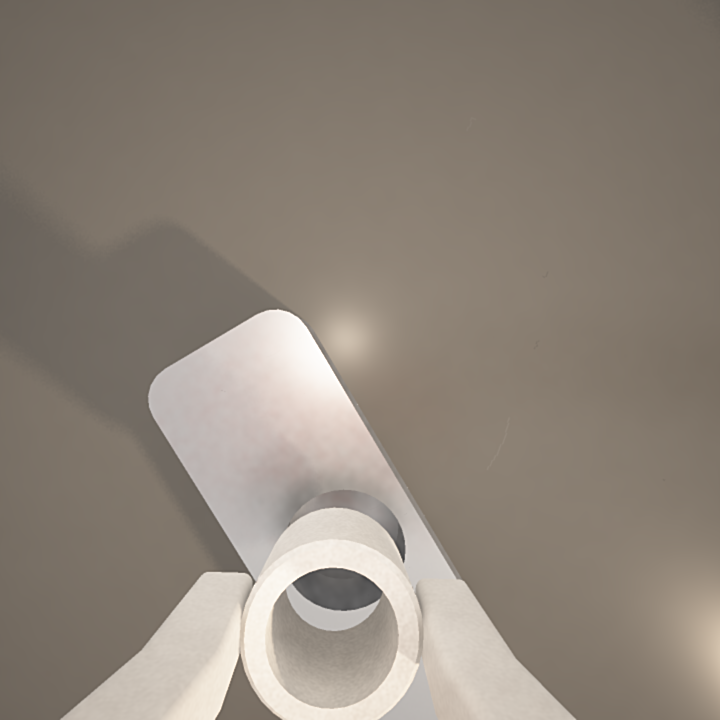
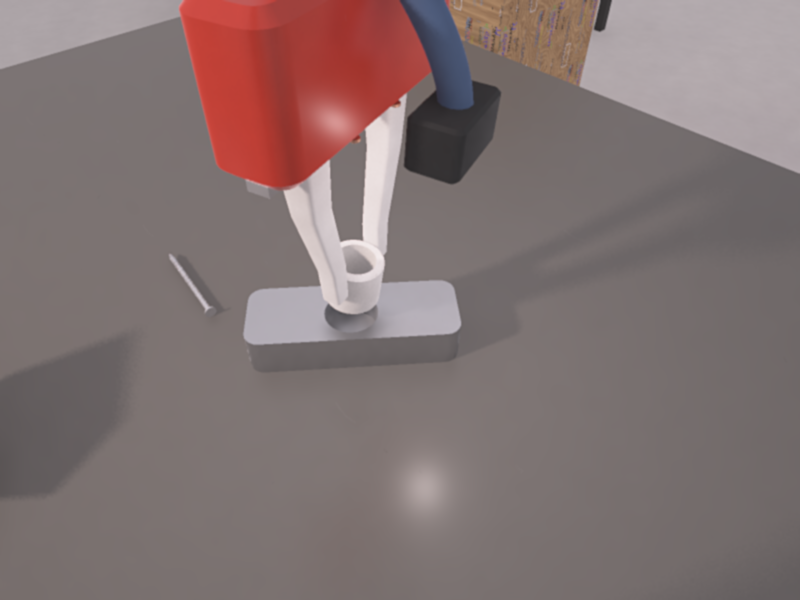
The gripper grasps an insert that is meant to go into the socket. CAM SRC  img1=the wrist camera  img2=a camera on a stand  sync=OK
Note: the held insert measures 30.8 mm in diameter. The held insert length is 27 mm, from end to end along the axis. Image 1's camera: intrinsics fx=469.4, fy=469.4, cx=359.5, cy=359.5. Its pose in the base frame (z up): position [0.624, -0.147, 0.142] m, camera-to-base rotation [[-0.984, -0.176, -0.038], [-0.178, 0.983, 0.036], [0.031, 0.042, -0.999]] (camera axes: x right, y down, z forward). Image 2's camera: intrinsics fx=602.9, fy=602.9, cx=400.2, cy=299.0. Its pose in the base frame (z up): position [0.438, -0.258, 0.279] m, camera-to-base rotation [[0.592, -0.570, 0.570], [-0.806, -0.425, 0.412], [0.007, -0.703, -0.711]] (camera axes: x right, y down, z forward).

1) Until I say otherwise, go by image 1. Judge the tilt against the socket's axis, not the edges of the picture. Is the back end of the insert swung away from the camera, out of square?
No
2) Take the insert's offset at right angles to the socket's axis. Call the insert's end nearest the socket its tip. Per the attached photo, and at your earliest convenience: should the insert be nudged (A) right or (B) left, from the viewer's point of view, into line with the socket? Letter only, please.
A
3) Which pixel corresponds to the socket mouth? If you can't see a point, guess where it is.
(344, 550)
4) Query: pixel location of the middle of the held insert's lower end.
(335, 578)
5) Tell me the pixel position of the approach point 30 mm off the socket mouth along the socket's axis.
(343, 621)
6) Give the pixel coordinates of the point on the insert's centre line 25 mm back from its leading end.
(332, 630)
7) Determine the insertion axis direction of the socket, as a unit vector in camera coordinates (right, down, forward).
[-0.03, -0.04, 1.00]
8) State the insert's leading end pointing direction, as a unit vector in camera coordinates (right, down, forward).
[-0.04, 0.11, 0.99]
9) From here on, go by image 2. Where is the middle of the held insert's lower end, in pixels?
(352, 292)
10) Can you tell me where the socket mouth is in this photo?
(351, 312)
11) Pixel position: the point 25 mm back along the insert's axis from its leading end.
(355, 262)
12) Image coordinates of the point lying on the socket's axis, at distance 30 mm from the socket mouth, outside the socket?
(348, 274)
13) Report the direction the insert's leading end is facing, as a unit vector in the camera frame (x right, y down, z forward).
[-0.14, 0.64, 0.75]
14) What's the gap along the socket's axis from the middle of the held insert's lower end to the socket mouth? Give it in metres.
0.0142 m
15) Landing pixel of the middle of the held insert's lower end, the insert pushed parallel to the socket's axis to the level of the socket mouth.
(353, 310)
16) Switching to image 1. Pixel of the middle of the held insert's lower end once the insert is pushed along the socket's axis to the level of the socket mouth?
(336, 550)
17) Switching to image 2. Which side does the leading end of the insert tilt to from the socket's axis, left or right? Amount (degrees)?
left, 7 deg
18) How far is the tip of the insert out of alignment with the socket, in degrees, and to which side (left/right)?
7 degrees, left
